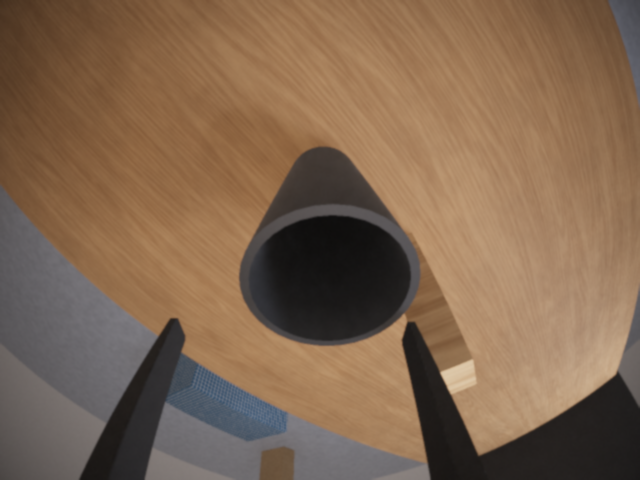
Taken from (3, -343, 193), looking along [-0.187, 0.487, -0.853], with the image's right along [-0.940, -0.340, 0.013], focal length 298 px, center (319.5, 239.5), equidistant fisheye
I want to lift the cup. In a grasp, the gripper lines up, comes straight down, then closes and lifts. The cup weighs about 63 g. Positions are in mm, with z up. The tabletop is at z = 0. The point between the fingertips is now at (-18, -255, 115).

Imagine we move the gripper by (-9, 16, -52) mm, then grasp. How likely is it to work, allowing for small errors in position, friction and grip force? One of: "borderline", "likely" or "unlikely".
unlikely

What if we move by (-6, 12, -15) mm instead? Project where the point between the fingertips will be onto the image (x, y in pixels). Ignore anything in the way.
(297, 328)
